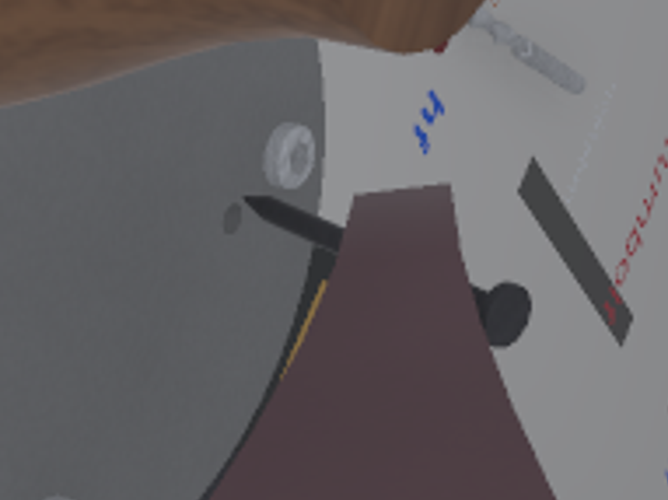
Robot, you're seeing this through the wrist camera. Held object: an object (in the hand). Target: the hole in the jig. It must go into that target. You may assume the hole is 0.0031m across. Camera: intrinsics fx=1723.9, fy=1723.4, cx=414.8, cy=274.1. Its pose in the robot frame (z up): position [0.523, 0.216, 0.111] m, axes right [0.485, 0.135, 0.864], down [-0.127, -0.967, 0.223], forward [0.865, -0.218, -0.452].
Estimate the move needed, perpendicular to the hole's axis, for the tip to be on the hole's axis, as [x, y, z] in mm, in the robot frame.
[1.4, -2.6, 0.0]
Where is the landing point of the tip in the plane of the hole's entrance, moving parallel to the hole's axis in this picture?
(226, 193)
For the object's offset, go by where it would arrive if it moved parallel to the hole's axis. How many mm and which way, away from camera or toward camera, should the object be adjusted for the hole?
2.0 mm away from the camera.
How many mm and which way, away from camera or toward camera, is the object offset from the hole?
2.0 mm toward the camera.
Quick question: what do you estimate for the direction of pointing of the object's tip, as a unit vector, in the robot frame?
[0.27, 0.07, -0.96]
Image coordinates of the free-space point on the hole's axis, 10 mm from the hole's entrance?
(320, 241)
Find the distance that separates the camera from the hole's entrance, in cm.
16.5 cm
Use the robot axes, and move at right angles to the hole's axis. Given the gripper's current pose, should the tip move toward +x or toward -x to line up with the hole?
+x
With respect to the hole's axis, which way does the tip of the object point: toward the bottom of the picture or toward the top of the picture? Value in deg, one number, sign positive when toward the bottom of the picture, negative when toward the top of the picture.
-7.2
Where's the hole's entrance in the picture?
(232, 219)
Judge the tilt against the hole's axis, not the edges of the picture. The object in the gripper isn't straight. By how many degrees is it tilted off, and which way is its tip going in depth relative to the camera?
14.3°, tip away from the camera
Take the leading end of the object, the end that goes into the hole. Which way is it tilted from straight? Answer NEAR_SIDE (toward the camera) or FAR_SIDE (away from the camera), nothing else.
FAR_SIDE
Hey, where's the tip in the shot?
(244, 197)
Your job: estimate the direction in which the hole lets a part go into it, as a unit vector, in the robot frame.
[0.00, 0.00, -1.00]
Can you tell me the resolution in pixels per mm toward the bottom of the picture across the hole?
10.5
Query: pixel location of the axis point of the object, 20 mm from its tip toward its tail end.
(389, 263)
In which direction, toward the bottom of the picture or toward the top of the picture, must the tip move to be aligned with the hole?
Down
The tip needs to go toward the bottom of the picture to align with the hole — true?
Yes
